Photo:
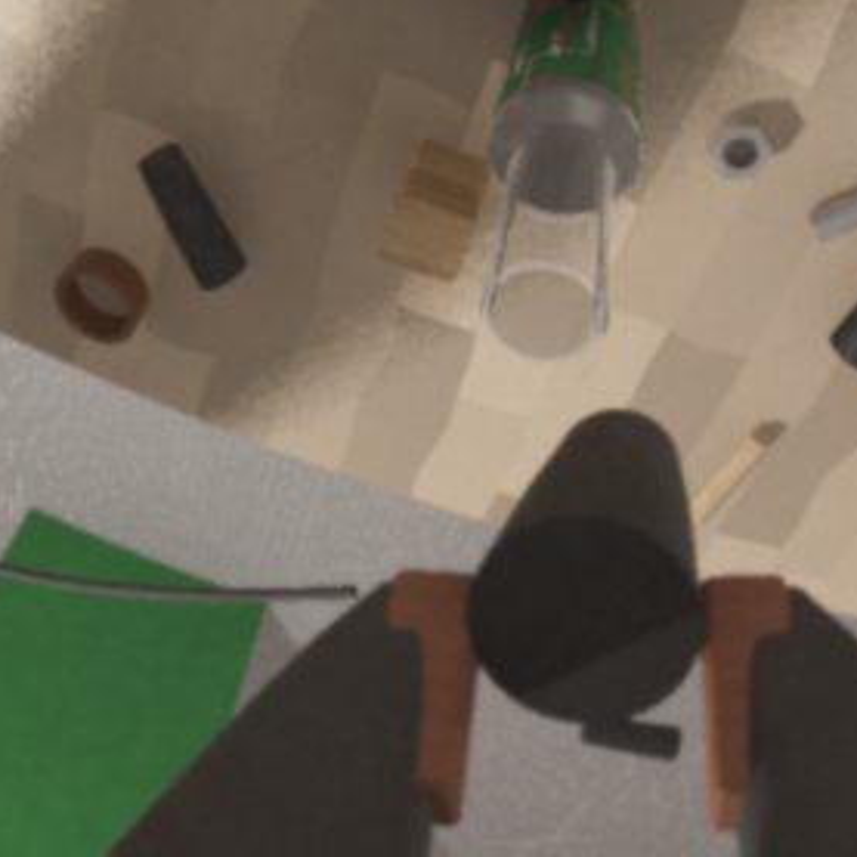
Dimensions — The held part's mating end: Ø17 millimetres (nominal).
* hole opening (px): (543, 315)
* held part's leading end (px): (617, 468)
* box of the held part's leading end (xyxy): [555, 408, 681, 527]
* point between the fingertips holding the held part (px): (590, 599)
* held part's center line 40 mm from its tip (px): (587, 603)
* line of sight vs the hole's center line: 37°
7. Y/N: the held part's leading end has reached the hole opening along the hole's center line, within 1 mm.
no
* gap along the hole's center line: 43 mm
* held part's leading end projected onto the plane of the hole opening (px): (620, 264)
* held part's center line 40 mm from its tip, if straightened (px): (613, 772)
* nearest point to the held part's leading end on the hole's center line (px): (520, 521)
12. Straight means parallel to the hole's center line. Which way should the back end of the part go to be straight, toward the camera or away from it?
Away from the camera, by 29°.
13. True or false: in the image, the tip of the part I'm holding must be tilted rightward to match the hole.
False
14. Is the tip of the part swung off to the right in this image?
Yes.
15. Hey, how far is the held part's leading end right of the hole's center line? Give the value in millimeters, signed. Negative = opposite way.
11
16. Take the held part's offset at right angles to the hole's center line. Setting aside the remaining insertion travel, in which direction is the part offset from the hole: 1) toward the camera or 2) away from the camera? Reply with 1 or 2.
1
